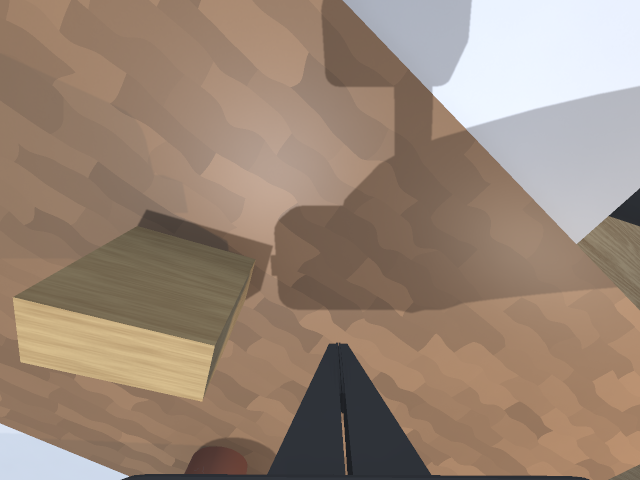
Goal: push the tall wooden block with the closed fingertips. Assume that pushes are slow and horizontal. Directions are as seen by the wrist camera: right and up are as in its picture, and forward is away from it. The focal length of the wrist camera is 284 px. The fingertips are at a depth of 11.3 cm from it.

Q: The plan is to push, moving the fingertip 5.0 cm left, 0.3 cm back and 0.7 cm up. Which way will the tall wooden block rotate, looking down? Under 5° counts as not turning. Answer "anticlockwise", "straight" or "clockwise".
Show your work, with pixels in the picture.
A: The push goes from (337, 351) to (207, 335).
In the picture, it goes mostly left.
The center of mass is at (164, 299). Projected to the push's height, it's at (140, 326).
The push's line passes through the center of mass.
Pushing left, through the center of mass, slides it with almost no turn.
Answer: straight

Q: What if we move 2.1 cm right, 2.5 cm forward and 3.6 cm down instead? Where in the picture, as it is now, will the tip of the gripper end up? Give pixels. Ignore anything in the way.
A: (378, 405)

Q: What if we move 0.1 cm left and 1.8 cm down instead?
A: (336, 396)

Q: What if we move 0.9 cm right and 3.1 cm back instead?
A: (376, 394)
